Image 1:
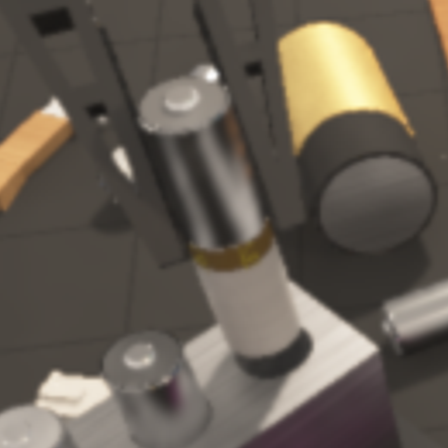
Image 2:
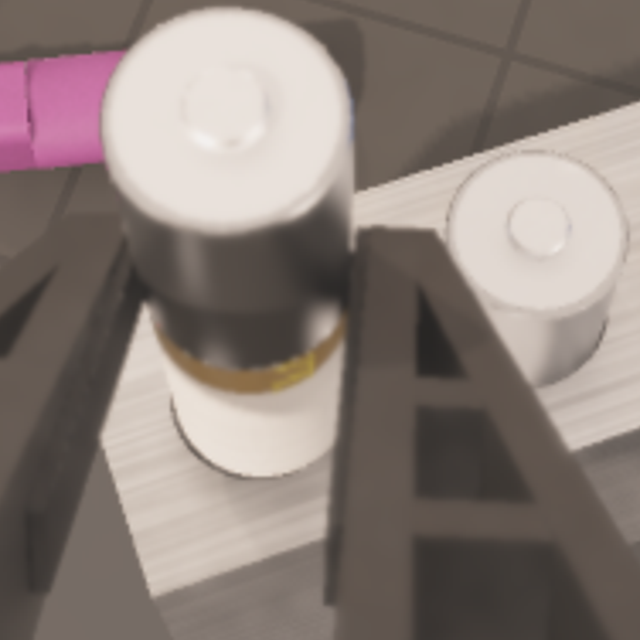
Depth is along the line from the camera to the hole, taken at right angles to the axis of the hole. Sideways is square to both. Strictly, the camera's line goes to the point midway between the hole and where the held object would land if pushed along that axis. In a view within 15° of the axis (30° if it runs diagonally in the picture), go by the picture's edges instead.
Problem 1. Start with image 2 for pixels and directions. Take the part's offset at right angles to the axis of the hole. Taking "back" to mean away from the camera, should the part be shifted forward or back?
back
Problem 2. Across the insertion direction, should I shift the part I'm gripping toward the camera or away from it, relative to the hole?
I should shift it away from the camera.
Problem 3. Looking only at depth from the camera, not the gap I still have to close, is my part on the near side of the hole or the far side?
It's on the near side.
